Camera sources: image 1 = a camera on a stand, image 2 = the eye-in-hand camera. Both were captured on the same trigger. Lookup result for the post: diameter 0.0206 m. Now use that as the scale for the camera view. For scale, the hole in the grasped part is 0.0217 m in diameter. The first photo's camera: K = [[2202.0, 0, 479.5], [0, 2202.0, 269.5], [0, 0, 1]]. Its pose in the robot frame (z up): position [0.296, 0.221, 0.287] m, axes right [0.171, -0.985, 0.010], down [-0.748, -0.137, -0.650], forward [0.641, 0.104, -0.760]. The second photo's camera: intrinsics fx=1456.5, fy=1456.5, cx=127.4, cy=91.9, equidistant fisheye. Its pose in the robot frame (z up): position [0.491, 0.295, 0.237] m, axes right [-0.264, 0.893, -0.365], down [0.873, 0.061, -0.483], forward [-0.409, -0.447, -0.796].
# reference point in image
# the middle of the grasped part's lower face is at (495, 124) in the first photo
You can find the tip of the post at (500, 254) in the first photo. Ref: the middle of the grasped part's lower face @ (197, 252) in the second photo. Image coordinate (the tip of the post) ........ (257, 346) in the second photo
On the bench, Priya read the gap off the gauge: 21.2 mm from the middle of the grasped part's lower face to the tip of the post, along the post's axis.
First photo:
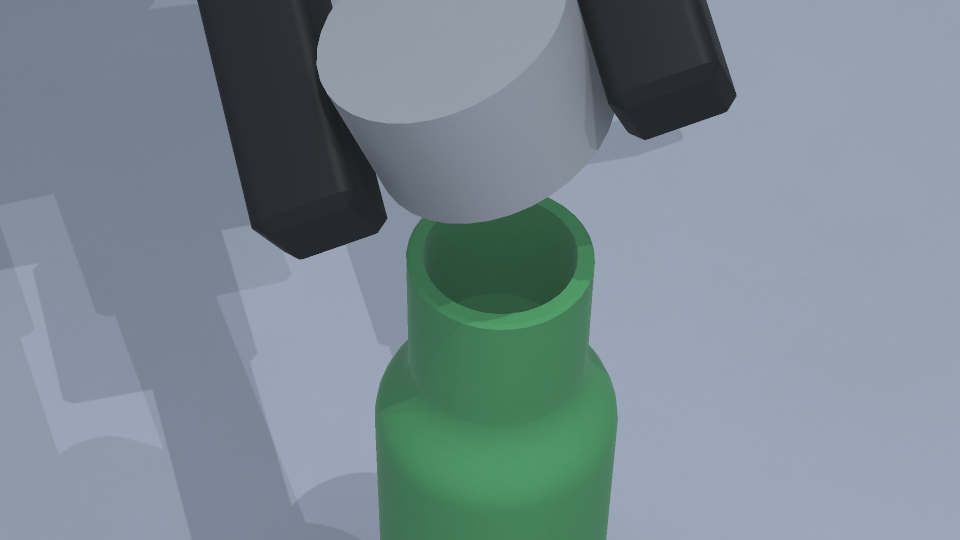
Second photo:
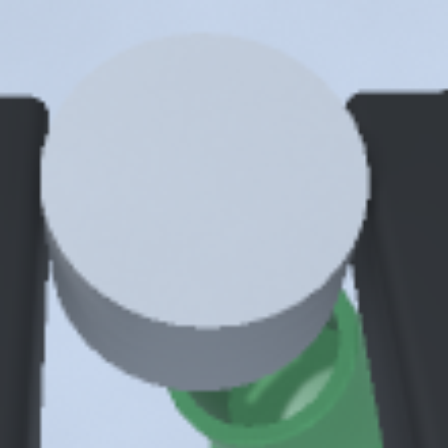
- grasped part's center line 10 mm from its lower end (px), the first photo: (460, 58)
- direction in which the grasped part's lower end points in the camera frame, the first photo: [0.35, 0.59, 0.72]
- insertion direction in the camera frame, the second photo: [0.37, 0.48, 0.80]
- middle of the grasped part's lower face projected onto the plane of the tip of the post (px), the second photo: (266, 335)
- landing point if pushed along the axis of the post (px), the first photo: (492, 261)

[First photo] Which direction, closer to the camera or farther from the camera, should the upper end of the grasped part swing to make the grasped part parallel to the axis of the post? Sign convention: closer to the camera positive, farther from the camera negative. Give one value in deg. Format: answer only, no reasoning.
-2

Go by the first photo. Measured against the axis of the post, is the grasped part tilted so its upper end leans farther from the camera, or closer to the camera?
closer

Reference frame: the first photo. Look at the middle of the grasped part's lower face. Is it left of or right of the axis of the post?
left

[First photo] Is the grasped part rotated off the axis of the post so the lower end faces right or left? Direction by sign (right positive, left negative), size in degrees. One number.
+21

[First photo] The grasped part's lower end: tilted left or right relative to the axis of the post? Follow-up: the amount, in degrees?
21° right

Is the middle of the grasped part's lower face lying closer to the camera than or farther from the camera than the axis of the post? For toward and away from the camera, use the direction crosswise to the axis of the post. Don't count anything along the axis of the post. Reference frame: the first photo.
closer

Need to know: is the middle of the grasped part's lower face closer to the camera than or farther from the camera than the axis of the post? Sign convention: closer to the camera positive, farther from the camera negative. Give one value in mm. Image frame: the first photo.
+1
